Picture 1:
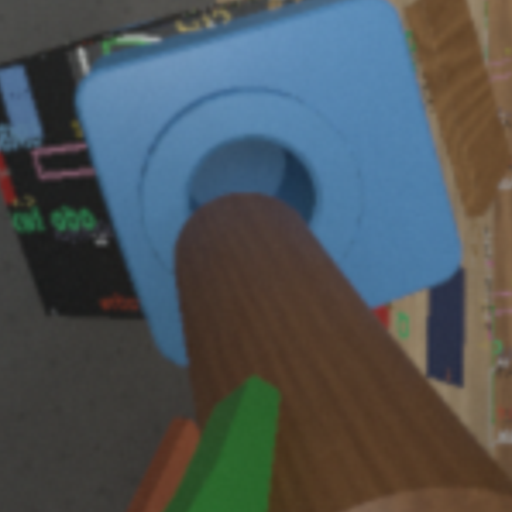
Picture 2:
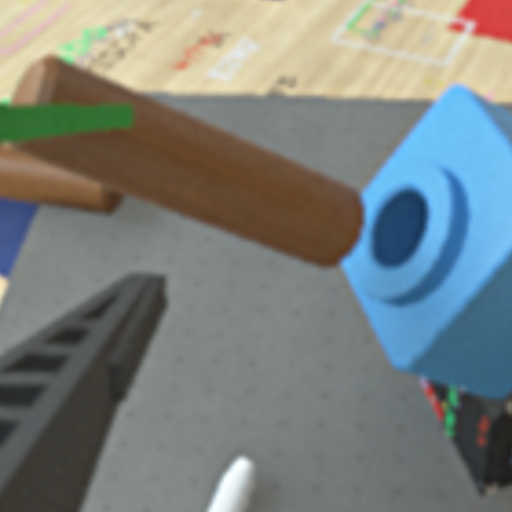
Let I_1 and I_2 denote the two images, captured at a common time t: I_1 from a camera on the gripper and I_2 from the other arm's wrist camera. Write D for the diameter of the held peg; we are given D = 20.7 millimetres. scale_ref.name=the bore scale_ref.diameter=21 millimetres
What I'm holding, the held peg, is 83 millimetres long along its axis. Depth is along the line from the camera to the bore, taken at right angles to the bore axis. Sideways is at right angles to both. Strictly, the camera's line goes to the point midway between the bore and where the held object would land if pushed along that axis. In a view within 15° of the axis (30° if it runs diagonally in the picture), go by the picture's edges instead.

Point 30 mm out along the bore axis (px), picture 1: (284, 256)
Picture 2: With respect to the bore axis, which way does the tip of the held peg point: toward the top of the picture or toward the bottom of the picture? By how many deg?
0°
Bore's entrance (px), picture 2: (396, 227)
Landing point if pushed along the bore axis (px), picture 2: (389, 249)
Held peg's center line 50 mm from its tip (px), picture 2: (163, 156)
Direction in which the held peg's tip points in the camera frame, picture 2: [0.74, 0.31, 0.60]
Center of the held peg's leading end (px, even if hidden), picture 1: (243, 256)
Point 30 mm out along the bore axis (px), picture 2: (301, 186)
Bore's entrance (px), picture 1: (253, 202)
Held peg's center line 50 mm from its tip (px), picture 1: (309, 409)
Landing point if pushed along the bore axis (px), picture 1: (232, 228)
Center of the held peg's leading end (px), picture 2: (341, 229)
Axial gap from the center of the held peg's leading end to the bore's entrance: 15.4 mm
